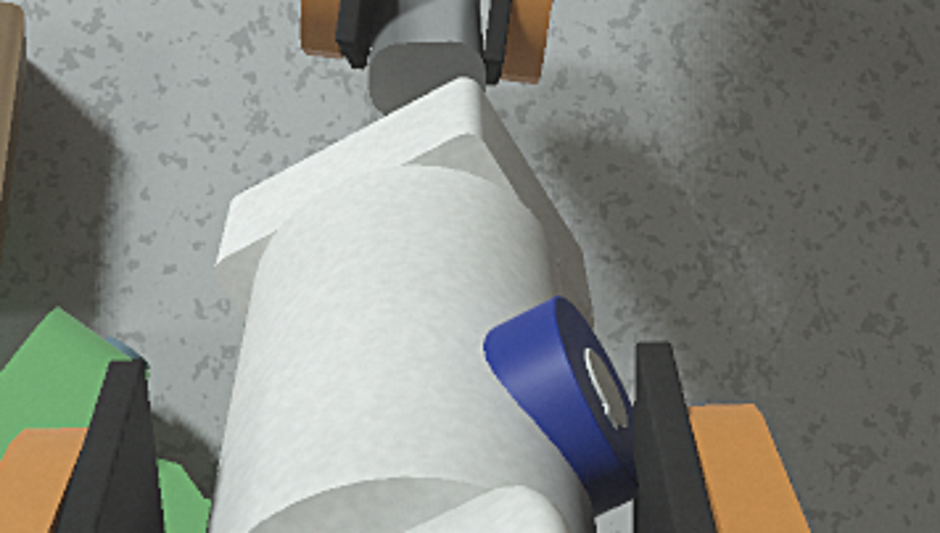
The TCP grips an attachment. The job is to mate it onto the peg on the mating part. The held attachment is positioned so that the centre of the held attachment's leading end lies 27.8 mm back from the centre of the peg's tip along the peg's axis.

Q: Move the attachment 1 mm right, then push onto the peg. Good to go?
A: Not yet. Turn the attachment 28 deg clockwise, as seen from its back end. Then make that move, and push it straight on.
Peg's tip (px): (427, 81)
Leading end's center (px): (408, 231)
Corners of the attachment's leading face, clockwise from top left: (222, 201), (470, 69), (589, 260), (350, 379)
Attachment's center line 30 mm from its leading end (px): (401, 479)
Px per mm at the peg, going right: 11.1
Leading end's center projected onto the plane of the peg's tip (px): (411, 82)
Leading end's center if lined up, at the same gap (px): (426, 229)
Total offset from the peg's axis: 1 mm
